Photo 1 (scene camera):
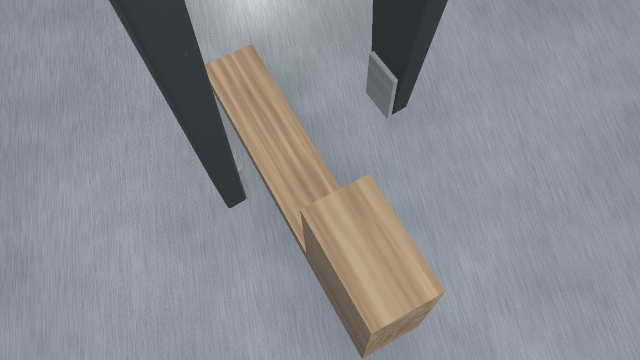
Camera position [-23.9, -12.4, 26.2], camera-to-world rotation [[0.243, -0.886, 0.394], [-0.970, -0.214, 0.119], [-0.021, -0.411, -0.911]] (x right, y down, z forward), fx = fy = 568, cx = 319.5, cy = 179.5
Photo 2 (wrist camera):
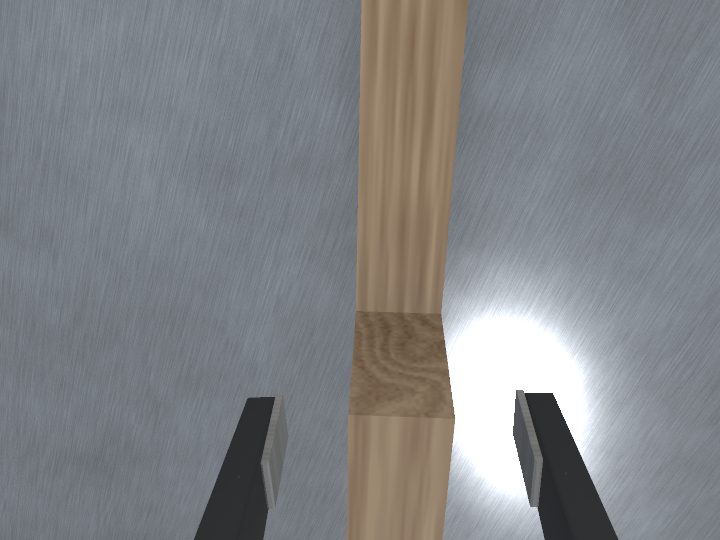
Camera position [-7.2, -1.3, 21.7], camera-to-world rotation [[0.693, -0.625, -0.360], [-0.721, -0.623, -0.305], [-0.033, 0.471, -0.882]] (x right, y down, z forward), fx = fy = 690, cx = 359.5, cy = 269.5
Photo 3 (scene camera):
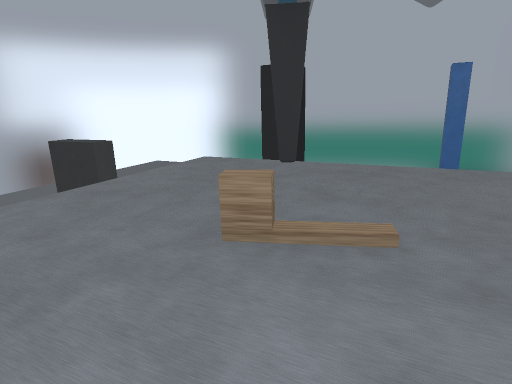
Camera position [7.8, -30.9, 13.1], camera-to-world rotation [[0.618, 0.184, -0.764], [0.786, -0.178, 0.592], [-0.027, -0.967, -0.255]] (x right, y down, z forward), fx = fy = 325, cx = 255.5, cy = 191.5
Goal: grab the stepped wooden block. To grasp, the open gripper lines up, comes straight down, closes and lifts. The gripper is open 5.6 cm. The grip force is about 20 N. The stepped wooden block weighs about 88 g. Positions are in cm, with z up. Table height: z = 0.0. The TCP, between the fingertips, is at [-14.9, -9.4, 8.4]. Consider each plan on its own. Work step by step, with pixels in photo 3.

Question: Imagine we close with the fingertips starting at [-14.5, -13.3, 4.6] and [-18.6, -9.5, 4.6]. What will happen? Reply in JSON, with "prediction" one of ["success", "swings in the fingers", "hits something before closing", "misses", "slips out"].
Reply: Open fingertips: [259, 201] and [263, 187]
Their height above the table: 4.6 cm
Way in: clear.
The fingers overlap it by 2.1 cm from their tips.
Width at the pads: 3.0 cm
Once gripped, the pads press on it head-on.
Weight: about 88 g
Center of mass: [273, 213], 1.1 cm horizontally from the middle of where it's gripped
The pads can hold that.
Answer: {"prediction": "success"}

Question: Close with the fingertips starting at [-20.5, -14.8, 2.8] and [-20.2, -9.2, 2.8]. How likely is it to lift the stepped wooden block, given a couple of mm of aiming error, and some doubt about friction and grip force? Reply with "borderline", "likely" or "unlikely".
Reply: Open fingertips: [213, 209] and [257, 200]
Their height above the table: 2.8 cm
Way in: clear.
The fingers overlap it by 4.0 cm from their tips.
They meet a corner or a slope.
That's too steep for friction to hold.
Answer: unlikely

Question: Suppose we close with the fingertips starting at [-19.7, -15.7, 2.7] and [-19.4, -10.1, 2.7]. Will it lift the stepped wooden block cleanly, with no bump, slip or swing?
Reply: Open fingertips: [208, 214] and [254, 203]
Their height above the table: 2.7 cm
Way in: clear.
The fingers overlap it by 4.0 cm from their tips.
They meet a corner or a slope.
That's too steep for friction to hold.
Answer: No

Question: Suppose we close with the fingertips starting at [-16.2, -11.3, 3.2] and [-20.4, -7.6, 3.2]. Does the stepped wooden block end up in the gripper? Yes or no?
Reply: Open fingertips: [264, 208] and [266, 193]
Their height above the table: 3.2 cm
Way in: a finger hits the stepped wooden block at [270, 174].
Answer: No
